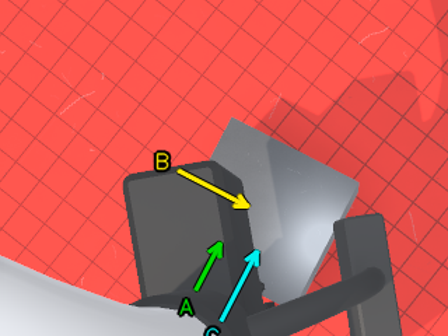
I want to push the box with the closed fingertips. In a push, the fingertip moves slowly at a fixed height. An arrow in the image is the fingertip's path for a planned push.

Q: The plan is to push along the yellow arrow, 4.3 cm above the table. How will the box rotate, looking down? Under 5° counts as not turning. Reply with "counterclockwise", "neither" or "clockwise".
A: neither
